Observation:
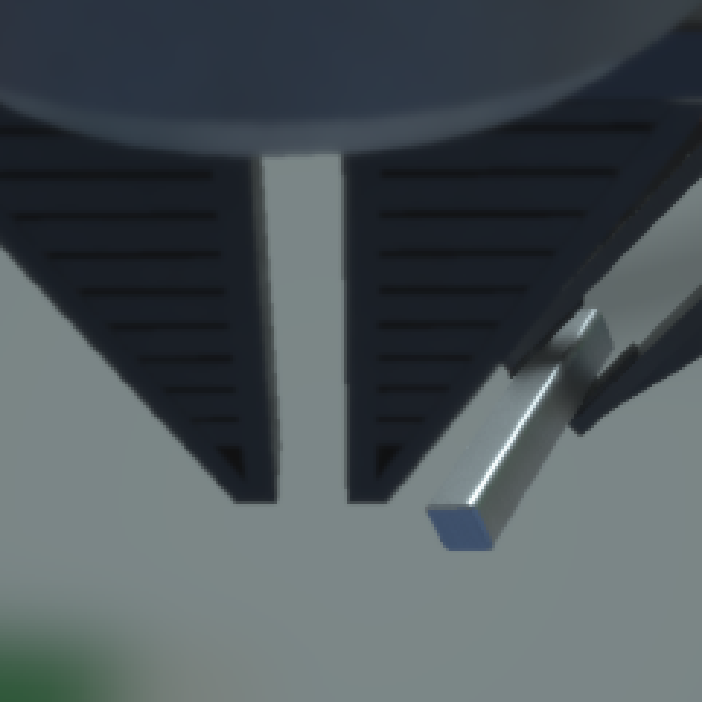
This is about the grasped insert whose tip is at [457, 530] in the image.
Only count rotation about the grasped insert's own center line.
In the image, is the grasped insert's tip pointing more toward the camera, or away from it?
toward
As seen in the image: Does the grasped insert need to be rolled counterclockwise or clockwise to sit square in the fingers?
counterclockwise
